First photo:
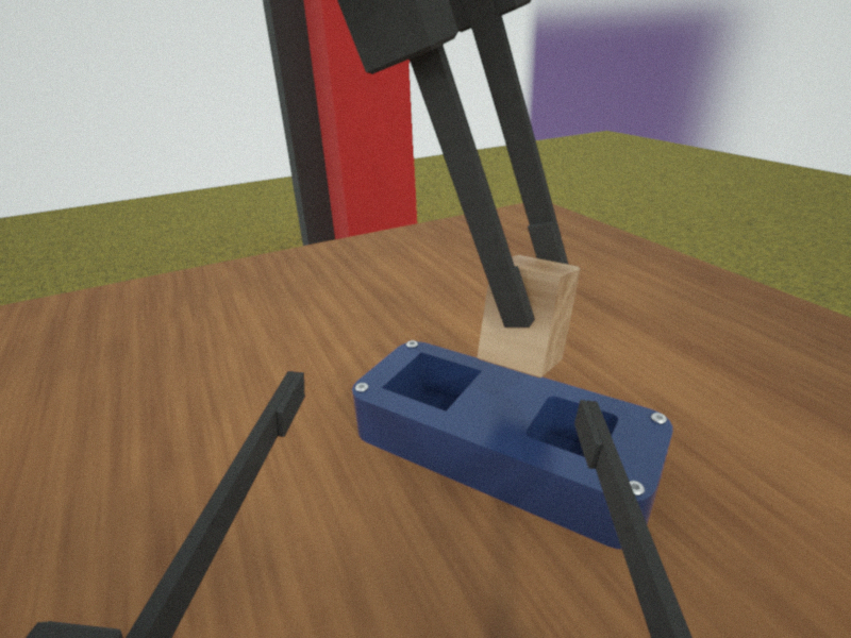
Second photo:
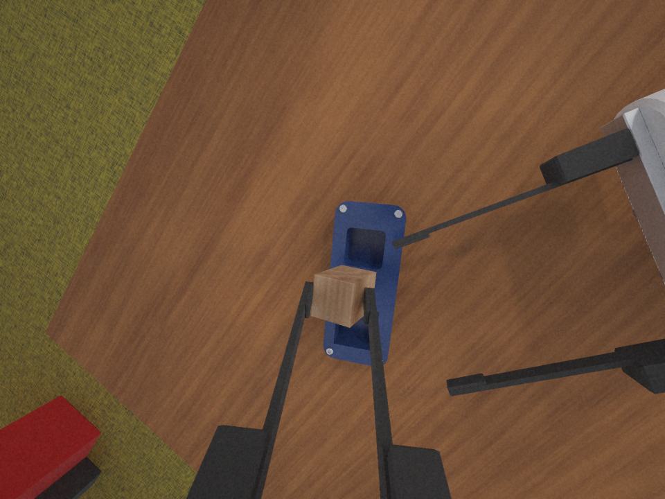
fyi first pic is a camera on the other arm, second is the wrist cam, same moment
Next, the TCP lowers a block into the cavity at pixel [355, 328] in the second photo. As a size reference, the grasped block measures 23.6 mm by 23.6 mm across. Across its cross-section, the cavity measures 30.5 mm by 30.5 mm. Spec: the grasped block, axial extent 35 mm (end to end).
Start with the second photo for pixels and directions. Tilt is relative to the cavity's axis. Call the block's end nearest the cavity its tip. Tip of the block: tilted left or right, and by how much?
Right by 15°
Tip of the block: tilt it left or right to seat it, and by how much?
Left by 15°
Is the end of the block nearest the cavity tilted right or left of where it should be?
right
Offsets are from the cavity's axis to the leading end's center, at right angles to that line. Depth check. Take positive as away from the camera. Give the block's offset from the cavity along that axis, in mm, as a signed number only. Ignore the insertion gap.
-36.5
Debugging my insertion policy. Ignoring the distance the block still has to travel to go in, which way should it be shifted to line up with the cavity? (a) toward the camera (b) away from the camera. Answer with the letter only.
b
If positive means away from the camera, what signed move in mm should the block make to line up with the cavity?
+36.5 mm
